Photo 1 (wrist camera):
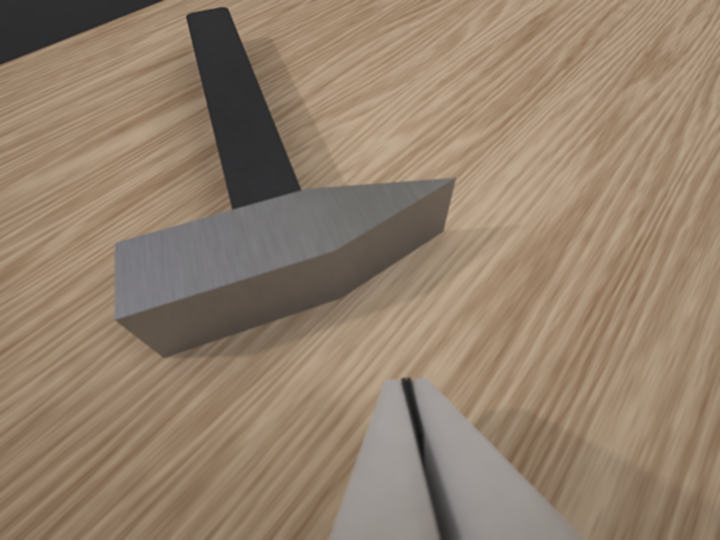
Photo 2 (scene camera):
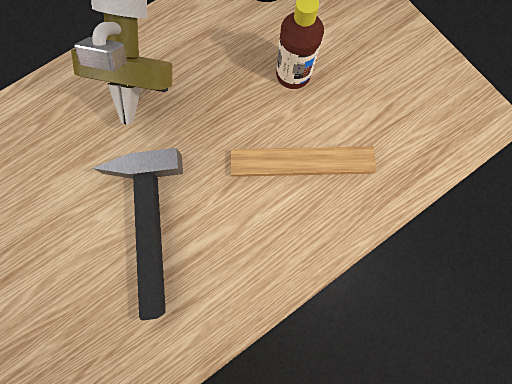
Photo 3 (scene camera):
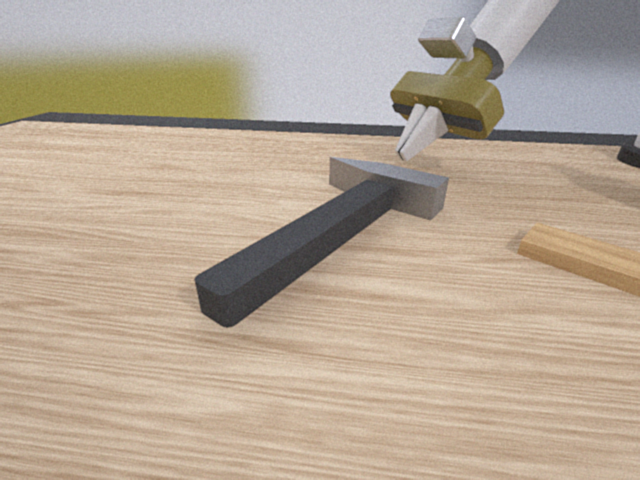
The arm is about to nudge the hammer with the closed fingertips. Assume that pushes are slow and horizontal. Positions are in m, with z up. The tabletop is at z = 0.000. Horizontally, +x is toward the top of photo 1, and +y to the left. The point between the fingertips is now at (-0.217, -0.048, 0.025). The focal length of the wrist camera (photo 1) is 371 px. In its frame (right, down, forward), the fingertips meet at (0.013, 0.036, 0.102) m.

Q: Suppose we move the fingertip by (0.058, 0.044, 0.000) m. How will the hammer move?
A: It slides along with almost no turn.

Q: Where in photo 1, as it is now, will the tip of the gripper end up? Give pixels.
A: (274, 240)

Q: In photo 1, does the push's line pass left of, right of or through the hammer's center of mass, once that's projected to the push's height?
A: Through it

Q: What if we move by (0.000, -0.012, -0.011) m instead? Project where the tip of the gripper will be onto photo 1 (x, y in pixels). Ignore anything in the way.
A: (443, 412)
